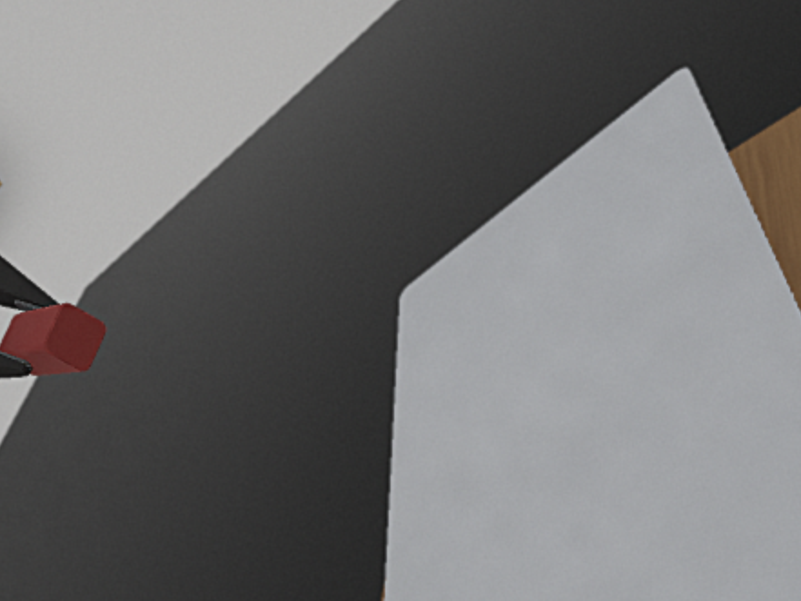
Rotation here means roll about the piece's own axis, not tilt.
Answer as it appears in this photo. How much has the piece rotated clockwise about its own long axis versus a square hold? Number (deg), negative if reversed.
-10
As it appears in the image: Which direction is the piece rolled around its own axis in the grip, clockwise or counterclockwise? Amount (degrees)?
10° counterclockwise
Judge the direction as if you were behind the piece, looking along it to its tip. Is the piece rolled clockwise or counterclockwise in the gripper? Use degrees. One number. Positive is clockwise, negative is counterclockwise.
10
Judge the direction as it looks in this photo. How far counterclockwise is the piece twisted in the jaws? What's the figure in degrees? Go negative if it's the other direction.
10
